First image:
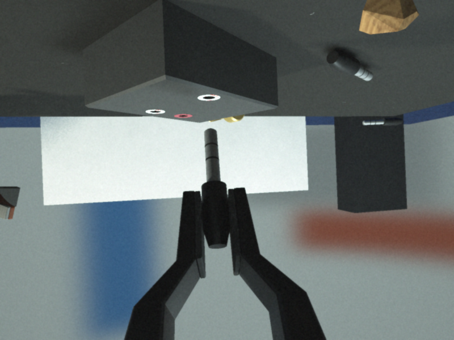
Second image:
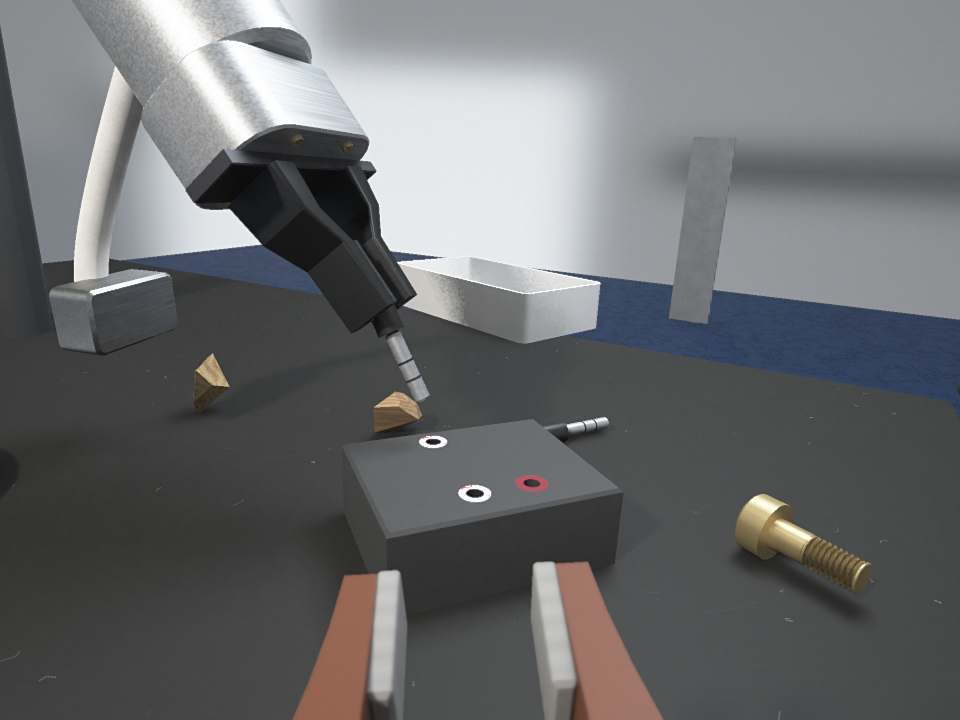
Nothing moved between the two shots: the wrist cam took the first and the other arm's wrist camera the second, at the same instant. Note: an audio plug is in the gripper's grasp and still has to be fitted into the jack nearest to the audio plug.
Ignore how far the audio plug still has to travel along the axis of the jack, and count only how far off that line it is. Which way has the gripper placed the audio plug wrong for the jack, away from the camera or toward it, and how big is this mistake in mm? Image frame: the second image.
Away from the camera, 1.9 mm.

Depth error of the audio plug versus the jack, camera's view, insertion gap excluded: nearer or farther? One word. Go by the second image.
farther

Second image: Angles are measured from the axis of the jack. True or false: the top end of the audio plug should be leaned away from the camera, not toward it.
False

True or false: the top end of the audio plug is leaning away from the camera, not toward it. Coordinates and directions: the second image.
True

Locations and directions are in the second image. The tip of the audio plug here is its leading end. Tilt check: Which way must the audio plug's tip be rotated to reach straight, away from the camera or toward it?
The tip must be rotated 14° away from the camera.

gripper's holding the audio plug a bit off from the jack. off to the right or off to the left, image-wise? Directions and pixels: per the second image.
to the left

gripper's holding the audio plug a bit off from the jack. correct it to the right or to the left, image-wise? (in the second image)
to the right

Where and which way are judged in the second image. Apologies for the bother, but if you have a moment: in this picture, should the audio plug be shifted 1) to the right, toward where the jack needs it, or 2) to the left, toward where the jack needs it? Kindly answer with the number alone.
1

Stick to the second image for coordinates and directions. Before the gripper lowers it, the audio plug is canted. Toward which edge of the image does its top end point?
Left

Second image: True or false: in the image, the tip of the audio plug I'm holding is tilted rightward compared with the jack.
True

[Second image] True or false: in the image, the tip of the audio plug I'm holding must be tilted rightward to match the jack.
False
